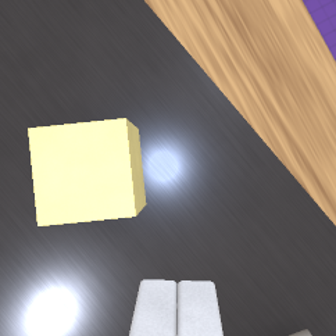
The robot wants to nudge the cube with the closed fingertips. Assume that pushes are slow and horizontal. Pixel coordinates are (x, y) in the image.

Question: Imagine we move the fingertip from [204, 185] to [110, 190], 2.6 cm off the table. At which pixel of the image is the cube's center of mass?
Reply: [94, 171]

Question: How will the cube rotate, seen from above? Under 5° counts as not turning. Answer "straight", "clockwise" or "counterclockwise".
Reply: clockwise
